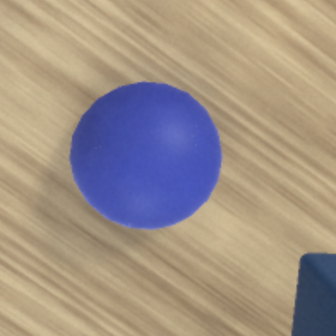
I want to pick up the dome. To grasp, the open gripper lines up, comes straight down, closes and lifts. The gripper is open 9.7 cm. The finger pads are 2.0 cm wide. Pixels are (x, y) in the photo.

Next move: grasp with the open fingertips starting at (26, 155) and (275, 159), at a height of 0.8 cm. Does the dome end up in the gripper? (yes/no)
yes
